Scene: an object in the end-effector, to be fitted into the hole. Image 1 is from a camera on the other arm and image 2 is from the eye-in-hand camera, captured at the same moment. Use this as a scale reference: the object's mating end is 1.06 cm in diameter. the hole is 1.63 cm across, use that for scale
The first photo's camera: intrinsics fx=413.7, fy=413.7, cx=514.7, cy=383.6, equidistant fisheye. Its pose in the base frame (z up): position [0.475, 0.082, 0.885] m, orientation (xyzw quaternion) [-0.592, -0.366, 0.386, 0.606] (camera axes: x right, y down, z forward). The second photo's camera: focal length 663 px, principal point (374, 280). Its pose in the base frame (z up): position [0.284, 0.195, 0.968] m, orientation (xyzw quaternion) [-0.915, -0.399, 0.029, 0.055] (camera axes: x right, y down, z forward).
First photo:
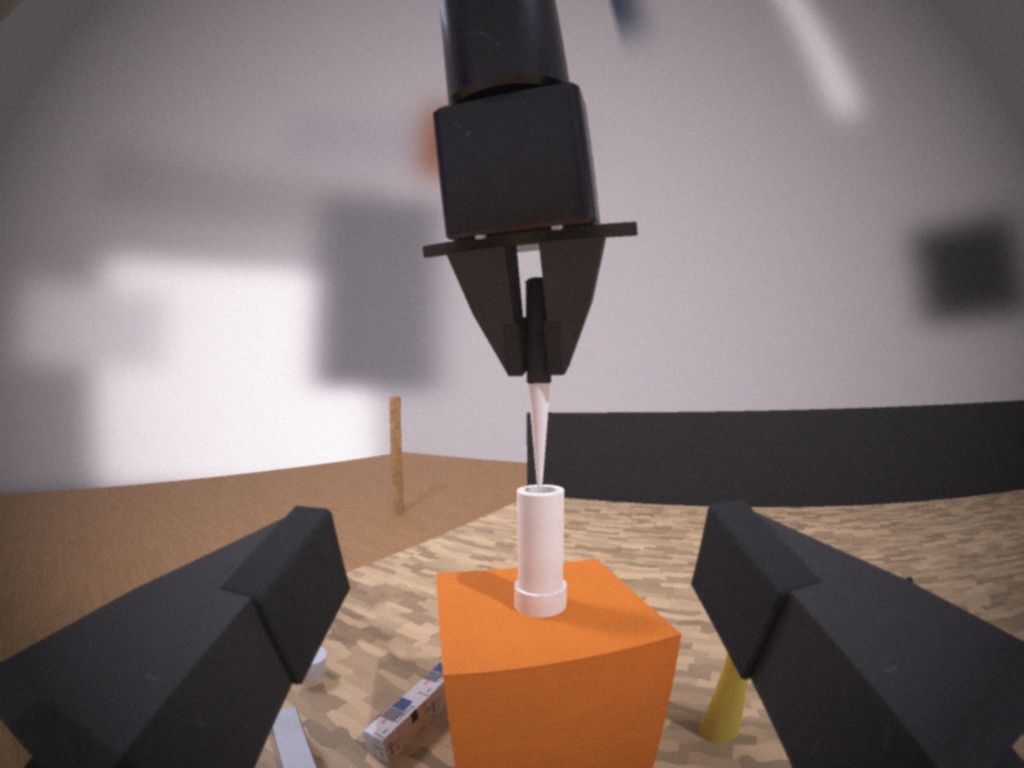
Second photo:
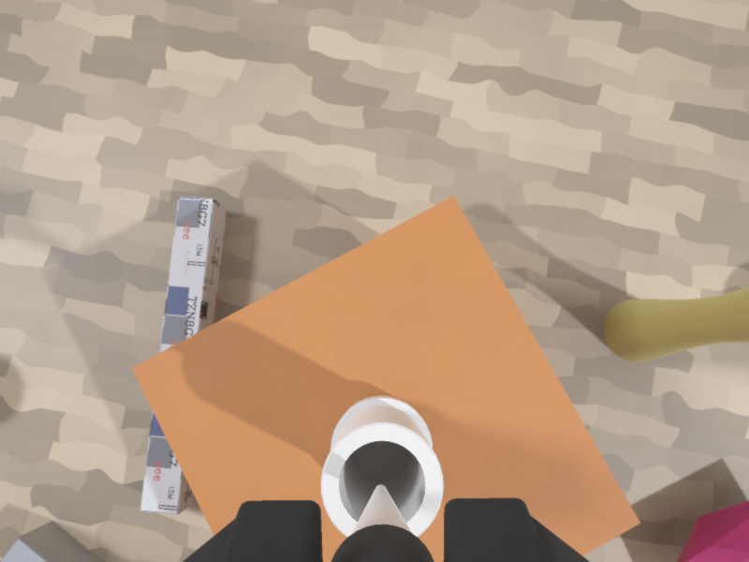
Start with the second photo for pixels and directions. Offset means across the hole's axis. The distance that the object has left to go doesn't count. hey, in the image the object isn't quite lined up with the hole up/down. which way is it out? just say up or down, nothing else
down

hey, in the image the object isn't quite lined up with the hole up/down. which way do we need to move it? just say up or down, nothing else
up
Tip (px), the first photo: (539, 488)
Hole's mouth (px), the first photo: (540, 489)
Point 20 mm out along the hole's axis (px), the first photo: (540, 449)
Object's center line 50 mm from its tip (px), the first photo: (538, 385)
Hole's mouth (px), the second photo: (382, 485)
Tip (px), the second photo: (380, 490)
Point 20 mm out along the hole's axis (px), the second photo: (382, 508)
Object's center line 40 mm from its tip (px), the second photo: (382, 550)
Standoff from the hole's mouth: 1.0 mm
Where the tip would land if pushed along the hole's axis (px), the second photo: (380, 489)
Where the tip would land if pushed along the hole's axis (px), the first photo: (539, 490)
